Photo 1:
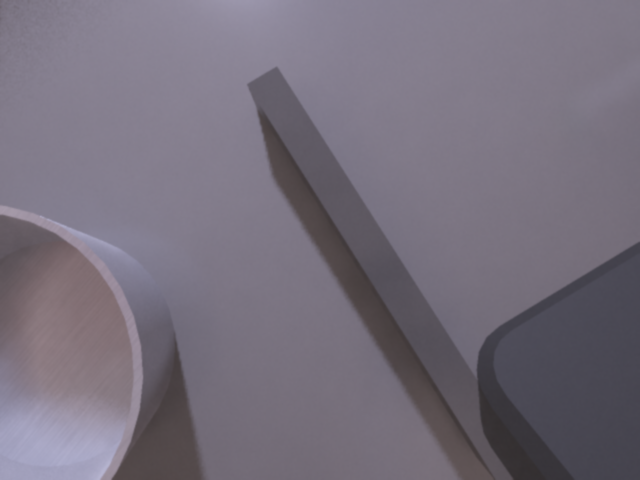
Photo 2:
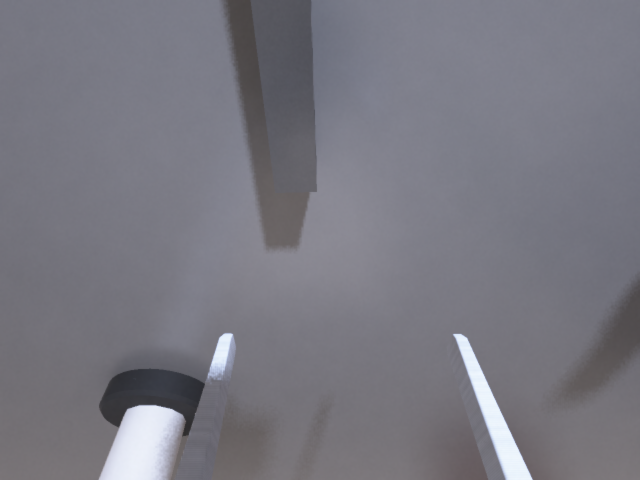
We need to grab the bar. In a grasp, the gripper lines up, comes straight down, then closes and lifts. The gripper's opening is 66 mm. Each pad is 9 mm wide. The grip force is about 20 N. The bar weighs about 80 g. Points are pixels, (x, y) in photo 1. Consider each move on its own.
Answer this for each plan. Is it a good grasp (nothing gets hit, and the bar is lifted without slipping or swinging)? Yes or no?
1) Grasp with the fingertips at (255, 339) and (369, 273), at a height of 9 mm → No
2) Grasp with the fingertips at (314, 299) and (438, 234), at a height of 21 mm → Yes
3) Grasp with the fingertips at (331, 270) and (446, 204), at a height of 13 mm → Yes
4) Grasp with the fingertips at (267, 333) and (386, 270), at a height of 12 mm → No
